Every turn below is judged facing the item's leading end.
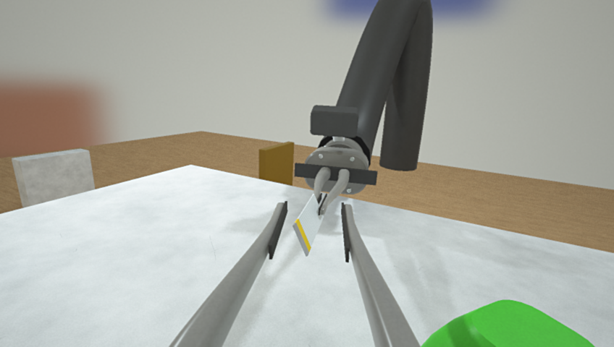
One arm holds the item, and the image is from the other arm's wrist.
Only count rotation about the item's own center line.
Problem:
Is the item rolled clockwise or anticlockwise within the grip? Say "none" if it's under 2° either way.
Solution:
anticlockwise
